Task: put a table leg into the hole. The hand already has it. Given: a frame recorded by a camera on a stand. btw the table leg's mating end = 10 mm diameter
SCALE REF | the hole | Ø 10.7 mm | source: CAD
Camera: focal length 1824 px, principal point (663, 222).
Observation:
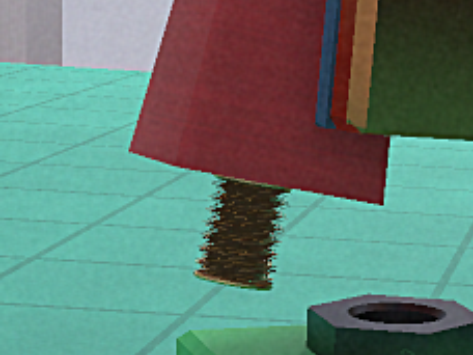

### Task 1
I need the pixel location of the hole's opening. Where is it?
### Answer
(397, 312)
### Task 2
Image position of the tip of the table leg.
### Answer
(232, 283)
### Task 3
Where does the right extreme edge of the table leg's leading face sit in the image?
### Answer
(271, 290)
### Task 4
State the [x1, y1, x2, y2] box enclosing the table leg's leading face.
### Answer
[193, 275, 271, 291]
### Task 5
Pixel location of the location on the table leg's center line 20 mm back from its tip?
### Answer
(264, 122)
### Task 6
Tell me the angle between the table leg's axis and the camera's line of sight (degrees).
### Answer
85
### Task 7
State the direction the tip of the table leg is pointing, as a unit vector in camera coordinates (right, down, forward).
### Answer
[-0.20, 0.98, 0.01]
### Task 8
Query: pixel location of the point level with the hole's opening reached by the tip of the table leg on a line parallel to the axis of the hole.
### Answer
(231, 308)
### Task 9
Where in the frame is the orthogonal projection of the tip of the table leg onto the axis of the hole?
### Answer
(398, 287)
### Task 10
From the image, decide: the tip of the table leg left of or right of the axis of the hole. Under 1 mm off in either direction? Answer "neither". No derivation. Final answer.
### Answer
Left
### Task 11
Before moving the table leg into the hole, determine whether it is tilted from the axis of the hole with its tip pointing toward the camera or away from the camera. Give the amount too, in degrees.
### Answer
7° toward
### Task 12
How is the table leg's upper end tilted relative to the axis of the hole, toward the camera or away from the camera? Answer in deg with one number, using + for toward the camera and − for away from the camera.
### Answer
-7
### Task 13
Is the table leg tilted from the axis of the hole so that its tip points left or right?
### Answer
Left
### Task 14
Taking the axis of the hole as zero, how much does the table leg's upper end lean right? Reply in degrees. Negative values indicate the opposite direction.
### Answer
+9
